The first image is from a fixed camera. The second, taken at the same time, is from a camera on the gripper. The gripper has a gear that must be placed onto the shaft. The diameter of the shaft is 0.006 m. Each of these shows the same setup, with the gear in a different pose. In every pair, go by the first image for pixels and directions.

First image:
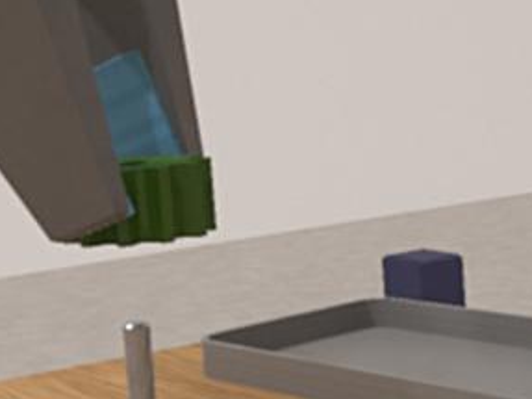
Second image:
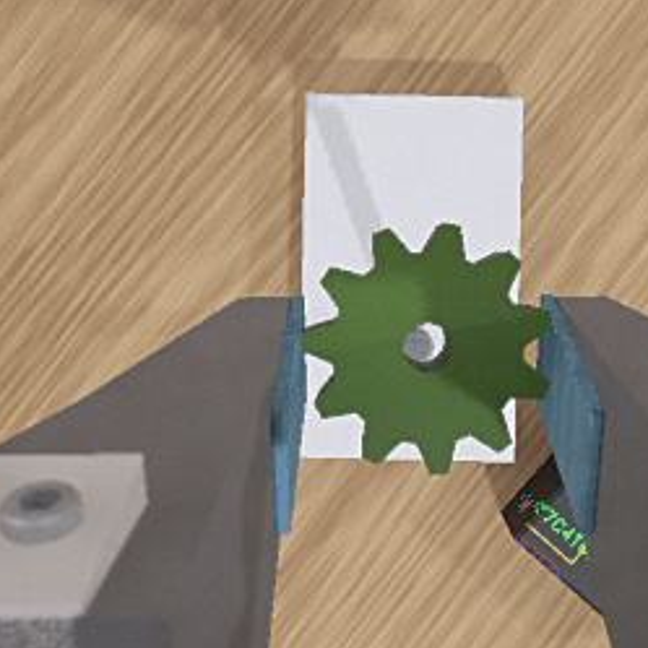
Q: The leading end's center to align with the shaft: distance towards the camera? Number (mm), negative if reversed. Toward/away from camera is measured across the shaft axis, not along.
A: -1.2

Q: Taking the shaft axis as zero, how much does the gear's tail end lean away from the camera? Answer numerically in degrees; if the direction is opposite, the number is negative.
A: 0.0

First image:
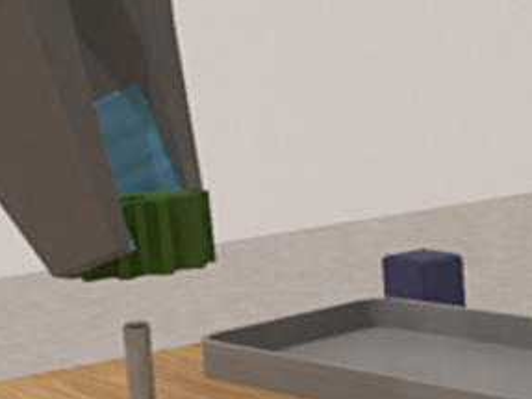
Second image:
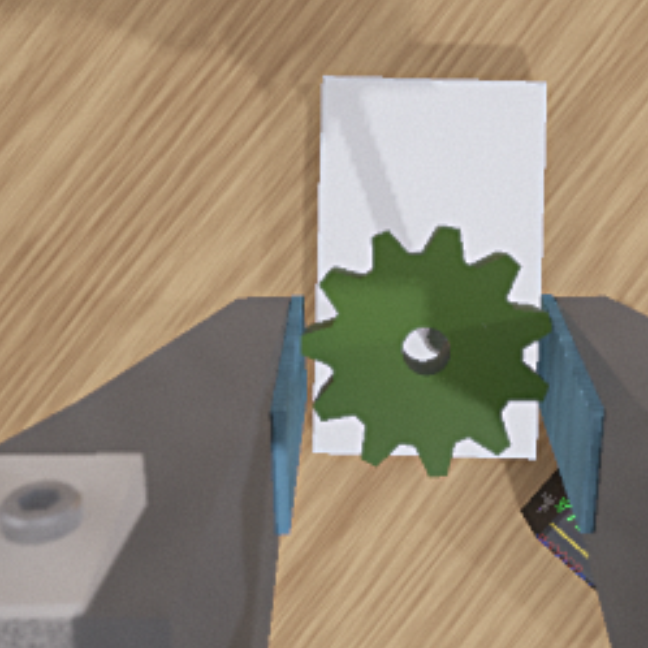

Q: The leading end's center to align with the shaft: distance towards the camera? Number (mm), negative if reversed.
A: 3.1

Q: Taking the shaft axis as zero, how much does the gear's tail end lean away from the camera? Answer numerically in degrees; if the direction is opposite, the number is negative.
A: 1.8

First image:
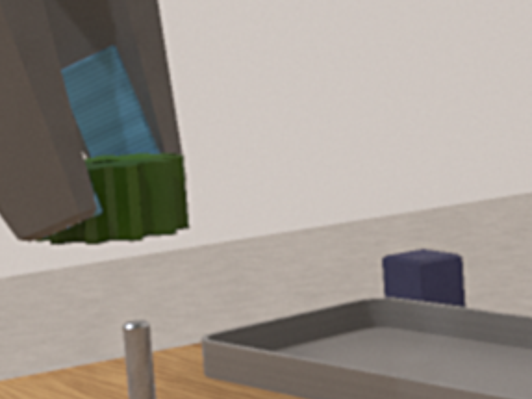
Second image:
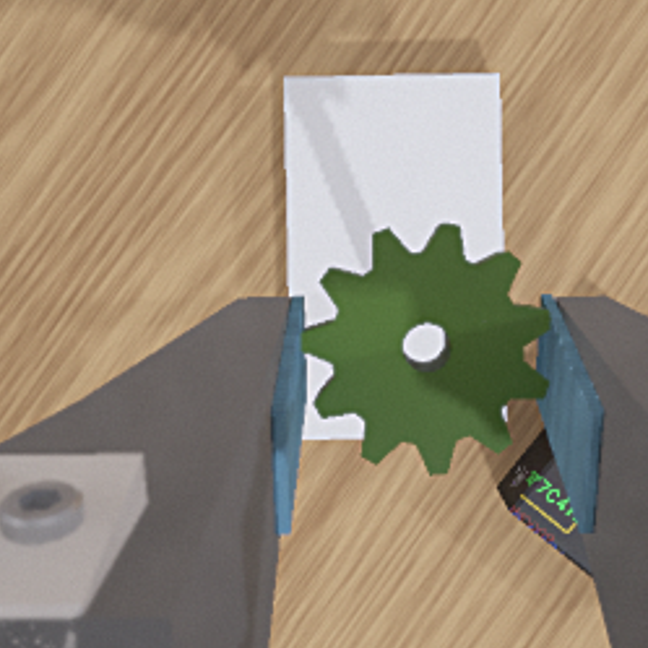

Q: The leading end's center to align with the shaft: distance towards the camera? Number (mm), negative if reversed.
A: -2.1

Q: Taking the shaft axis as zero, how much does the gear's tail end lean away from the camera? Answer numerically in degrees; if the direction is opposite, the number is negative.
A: 0.3

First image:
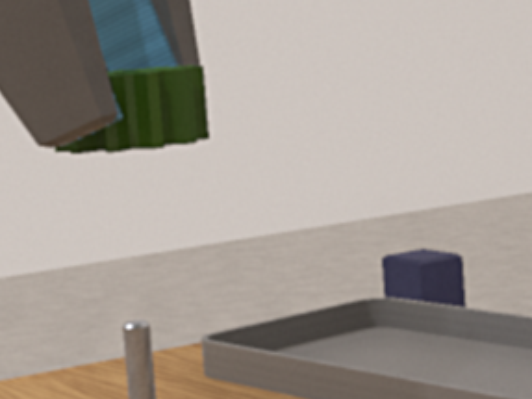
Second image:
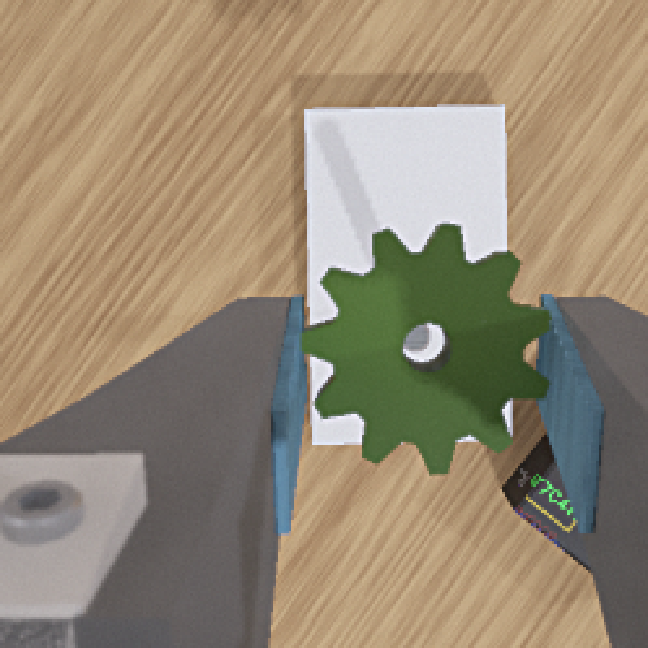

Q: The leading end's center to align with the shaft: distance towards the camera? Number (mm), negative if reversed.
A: -0.5

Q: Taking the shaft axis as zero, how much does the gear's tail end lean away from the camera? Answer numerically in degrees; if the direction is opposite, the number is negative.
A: 0.0

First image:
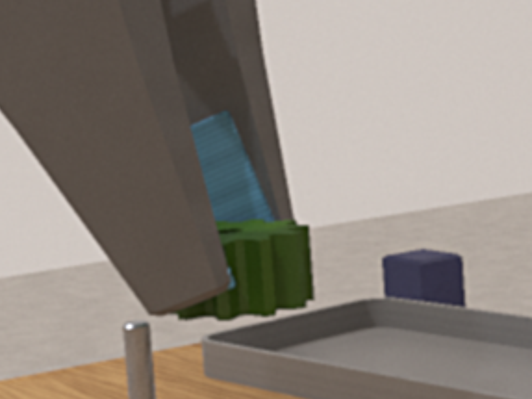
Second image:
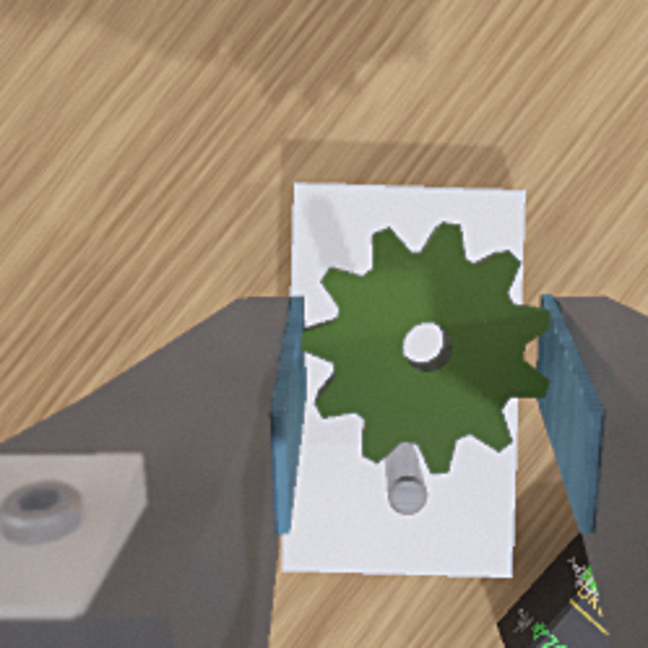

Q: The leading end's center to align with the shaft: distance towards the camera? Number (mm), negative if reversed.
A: -10.9

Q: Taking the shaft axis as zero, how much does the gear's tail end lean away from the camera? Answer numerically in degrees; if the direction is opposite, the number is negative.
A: -0.5

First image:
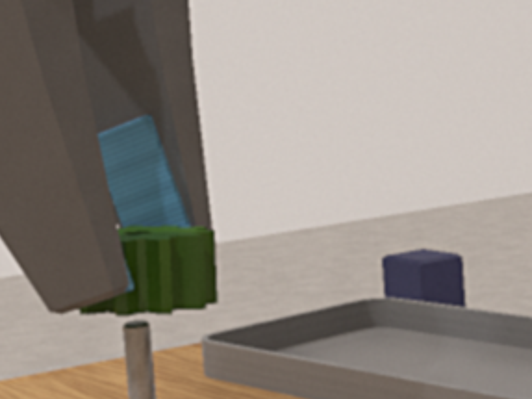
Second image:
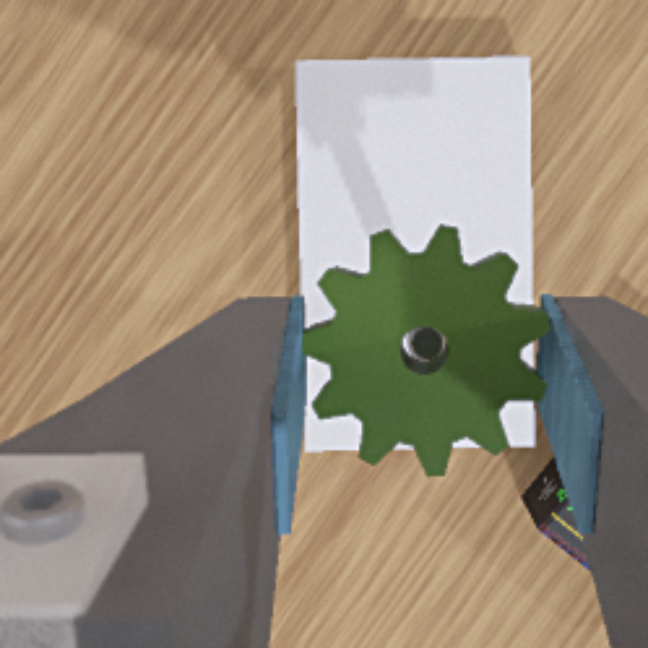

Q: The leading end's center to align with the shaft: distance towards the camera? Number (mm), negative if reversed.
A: 0.0

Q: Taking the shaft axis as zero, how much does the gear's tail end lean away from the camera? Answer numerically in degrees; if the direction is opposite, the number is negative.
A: 1.9
